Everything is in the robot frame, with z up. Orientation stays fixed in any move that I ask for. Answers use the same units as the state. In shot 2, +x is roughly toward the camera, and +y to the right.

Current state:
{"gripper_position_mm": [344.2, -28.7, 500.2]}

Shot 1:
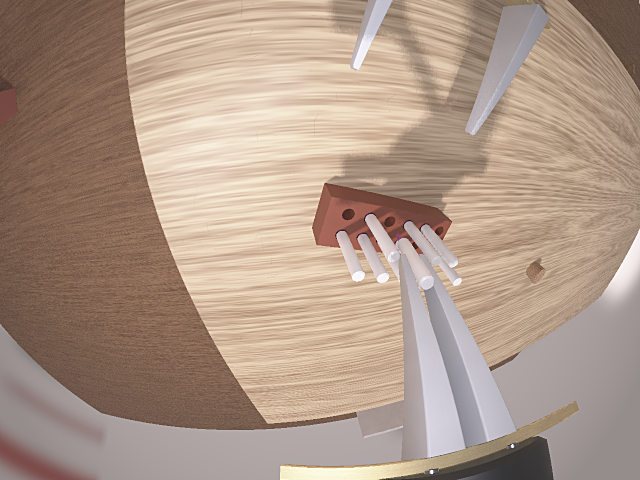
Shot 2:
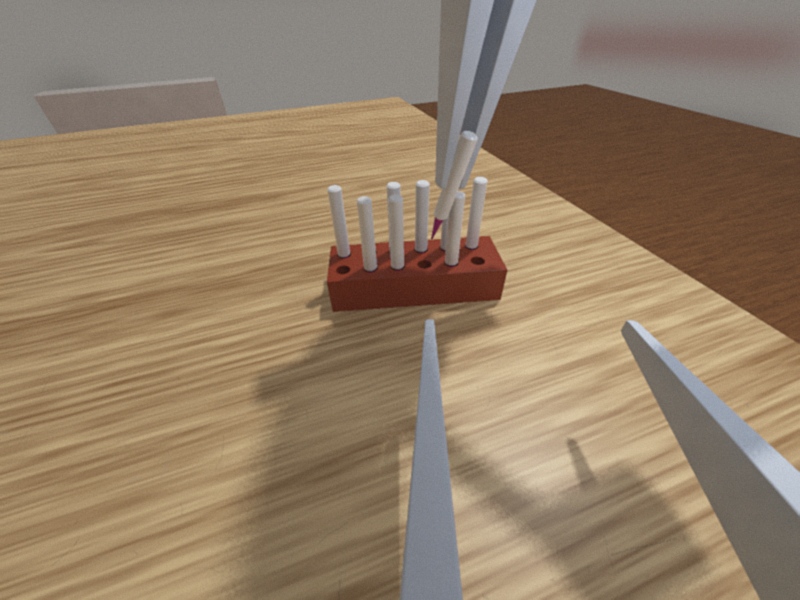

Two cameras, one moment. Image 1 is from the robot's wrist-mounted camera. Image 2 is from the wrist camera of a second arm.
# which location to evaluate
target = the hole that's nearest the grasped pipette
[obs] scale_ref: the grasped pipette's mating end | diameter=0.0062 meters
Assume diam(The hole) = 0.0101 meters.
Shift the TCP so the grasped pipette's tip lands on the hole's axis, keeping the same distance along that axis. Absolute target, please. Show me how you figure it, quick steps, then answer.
Now at [344.2, -28.7, 500.2]
Move by [-1.6, -4.0, 0.0]
x: 344.2 - 1.6 = 342.6
y: -28.7 - 4.0 = -32.7
z: 500.2 + 0.0 = 500.2
Answer: [342.6, -32.7, 500.2]
